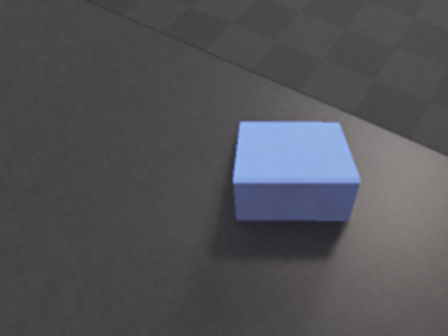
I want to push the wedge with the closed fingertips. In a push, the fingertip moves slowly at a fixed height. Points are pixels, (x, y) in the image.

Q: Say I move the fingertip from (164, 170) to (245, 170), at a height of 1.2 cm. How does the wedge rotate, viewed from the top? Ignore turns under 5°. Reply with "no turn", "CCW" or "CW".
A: no turn
